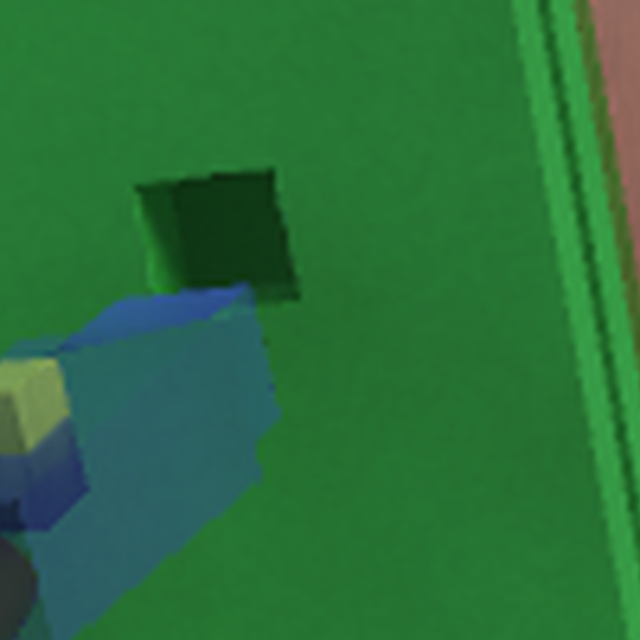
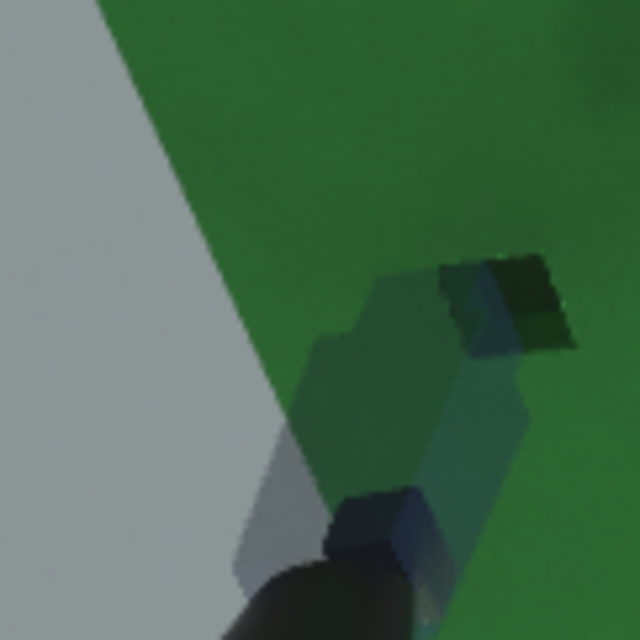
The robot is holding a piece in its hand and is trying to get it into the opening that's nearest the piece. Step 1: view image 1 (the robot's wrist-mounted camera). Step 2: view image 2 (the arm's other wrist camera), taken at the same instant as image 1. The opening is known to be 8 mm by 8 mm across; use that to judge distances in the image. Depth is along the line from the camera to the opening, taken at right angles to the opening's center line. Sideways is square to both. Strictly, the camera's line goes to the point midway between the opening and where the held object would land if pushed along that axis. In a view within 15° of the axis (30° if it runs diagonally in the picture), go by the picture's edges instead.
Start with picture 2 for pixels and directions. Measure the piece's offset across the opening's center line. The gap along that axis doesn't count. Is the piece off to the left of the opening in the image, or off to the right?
It's off to the left.

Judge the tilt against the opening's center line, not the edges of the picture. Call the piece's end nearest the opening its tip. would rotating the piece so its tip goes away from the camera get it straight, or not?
no

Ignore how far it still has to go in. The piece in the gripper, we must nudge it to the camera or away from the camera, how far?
Away from the camera, 3.0 mm.

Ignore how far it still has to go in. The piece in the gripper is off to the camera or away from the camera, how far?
To the camera, 3.0 mm.

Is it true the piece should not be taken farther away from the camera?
No

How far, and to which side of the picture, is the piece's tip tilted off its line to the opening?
3° to the left

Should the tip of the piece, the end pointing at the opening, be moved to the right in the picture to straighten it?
Yes

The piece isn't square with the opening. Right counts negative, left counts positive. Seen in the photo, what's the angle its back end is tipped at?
-3°
